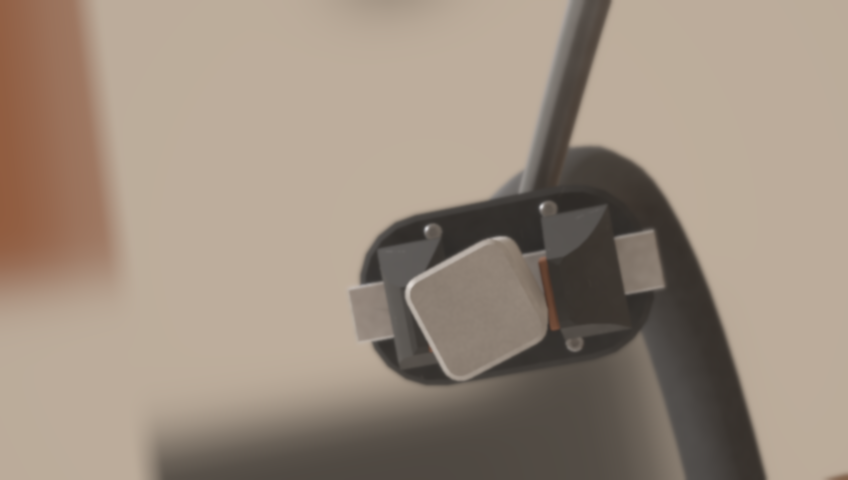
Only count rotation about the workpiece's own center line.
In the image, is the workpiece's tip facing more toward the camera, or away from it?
toward
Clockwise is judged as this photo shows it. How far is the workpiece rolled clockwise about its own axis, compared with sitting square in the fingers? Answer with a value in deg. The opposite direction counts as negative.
-18
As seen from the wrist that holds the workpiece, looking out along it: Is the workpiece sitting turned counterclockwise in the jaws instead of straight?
no
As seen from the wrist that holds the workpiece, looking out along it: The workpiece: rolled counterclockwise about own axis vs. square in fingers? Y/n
no
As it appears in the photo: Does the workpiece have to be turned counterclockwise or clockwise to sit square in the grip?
clockwise
